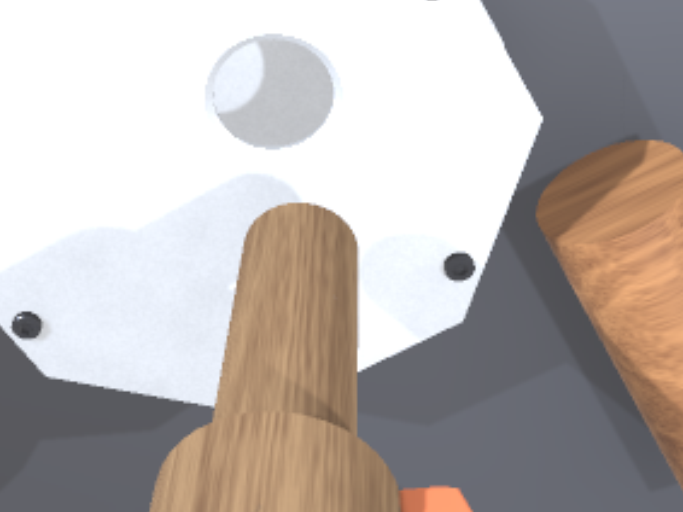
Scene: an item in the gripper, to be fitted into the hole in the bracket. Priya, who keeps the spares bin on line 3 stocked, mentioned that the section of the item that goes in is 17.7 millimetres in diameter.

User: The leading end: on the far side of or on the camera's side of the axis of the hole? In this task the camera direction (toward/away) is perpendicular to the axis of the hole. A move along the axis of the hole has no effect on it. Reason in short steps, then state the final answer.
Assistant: Leading end at [301, 244], hole at [273, 98]
Gap along the axis ≈ 16.4 mm
Pushed straight in, it lands at [298, 192]
Its miss has a component of 94.3 px away from the camera
Scale that way ≈ 5.42 px/mm
Offset = 94.3 / 5.42 = 17.4 mm
Final answer: Far side
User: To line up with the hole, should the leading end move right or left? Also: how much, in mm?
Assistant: Left, 3.4 mm
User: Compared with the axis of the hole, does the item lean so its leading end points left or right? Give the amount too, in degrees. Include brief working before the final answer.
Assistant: Leading end at [301, 244]
50 mm back along its center line: [279, 483]
If it were straight, that would be at [315, 480]
The difference has a component of 36.4 px left
At about 8.73 px/mm, that's 36.4 / 8.73 = 4.2 mm
Its rear end leans asin(4.2 / 50) = 5° that way, so its leading end points right
Final answer: Right, 5°
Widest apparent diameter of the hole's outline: 122 px
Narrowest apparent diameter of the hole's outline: 110 px
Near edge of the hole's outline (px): [270, 42]
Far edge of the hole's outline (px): [276, 152]
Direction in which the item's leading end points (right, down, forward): [0.08, -0.48, 0.88]
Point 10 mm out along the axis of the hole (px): [274, 126]
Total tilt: 5°
